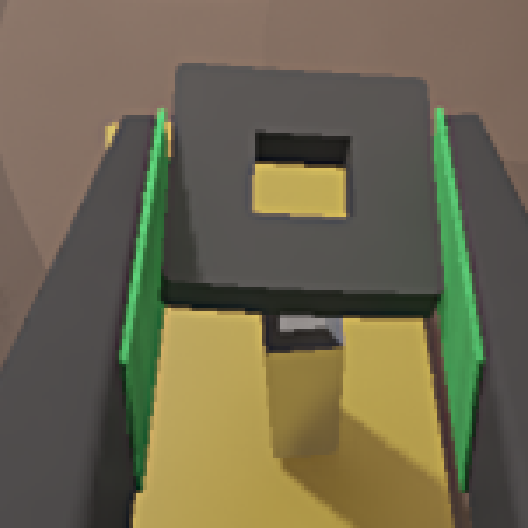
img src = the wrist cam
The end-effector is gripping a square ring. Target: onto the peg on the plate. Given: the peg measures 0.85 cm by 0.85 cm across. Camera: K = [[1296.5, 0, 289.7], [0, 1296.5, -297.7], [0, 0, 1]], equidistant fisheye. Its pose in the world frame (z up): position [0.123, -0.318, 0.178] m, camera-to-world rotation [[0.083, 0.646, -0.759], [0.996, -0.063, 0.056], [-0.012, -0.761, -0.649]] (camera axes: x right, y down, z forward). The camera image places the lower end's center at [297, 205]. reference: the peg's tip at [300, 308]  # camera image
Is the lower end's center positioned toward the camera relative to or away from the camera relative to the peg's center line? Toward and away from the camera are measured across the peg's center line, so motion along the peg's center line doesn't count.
Away
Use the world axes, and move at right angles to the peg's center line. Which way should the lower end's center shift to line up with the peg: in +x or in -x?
+x
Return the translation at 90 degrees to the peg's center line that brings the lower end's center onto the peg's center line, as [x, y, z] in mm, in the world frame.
[6.5, -0.3, 0.0]
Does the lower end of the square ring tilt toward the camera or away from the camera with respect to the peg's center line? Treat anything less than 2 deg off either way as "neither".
Toward
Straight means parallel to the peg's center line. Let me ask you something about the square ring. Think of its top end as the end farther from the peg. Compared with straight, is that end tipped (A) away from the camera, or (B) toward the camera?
A
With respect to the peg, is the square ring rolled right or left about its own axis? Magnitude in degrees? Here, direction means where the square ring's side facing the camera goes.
Left, 4.9 deg
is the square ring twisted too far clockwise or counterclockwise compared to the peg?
clockwise
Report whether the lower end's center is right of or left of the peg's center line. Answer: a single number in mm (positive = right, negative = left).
-0.2
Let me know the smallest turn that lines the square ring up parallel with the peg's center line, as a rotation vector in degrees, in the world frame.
[8, 5, 0]
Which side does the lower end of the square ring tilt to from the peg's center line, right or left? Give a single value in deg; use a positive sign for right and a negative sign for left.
-7.1
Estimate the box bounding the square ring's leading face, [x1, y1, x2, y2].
[158, 94, 435, 322]
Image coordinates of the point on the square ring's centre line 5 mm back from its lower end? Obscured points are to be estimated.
[303, 177]
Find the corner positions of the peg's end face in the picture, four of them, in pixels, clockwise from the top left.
[276, 290], [321, 286], [325, 326], [280, 330]
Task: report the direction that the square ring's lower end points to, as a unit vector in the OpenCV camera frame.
[-0.11, 0.82, 0.57]
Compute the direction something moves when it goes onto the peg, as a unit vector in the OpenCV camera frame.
[0.01, 0.76, 0.65]
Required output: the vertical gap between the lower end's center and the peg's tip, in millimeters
11.7 mm
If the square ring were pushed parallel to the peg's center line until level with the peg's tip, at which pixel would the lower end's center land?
[298, 254]
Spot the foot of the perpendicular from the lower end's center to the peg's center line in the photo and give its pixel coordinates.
[300, 263]
